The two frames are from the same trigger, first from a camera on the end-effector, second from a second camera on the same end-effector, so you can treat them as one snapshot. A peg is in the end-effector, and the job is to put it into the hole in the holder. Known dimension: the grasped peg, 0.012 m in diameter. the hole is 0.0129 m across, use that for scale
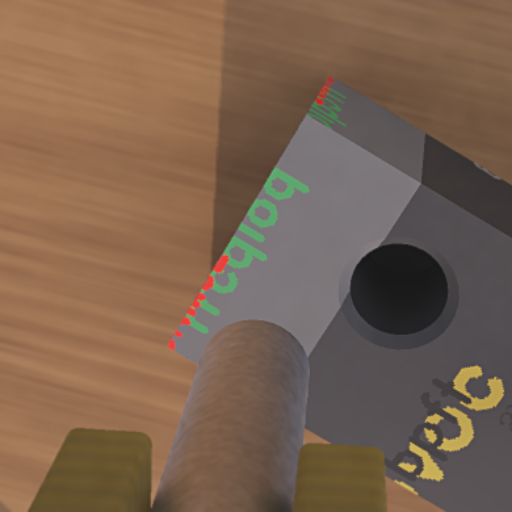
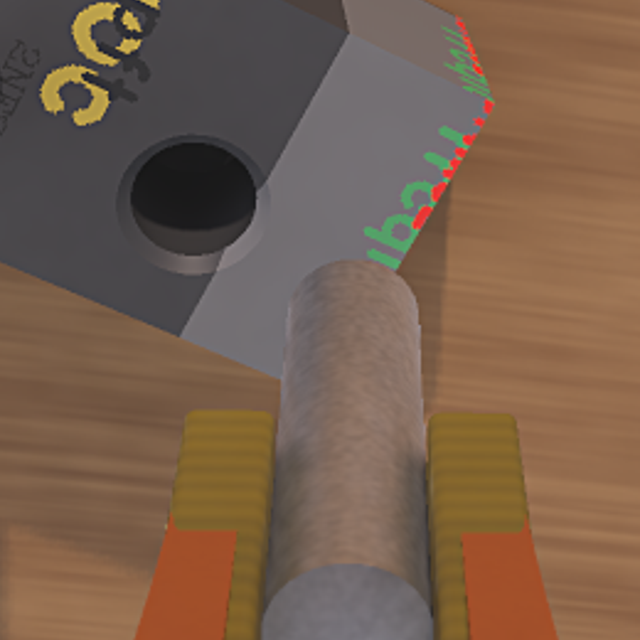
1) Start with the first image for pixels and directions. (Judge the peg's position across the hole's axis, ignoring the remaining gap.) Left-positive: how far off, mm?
14.2 mm

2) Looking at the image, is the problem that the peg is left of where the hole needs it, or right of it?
It's left of it.

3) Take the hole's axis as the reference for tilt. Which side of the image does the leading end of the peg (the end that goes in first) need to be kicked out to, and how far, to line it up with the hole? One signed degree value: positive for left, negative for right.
-5°
